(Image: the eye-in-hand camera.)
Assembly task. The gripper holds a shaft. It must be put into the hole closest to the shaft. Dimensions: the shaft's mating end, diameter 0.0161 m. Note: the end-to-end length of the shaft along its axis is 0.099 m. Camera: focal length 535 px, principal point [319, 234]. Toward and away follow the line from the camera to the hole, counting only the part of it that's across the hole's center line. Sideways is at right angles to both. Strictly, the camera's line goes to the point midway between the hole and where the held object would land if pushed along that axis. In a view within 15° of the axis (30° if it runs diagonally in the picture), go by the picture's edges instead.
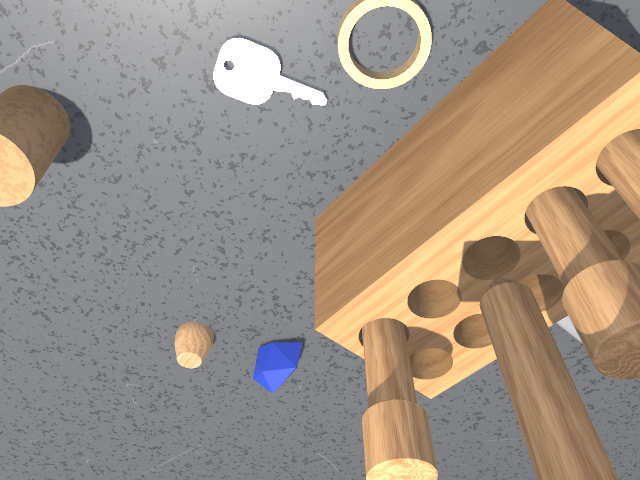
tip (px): [497, 280]
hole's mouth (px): [491, 258]
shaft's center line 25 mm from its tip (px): [521, 339]
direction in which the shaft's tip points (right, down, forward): [0.00, -0.61, 0.80]
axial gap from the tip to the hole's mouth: 9.3 mm
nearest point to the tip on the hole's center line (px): [498, 277]
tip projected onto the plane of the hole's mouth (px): [490, 261]
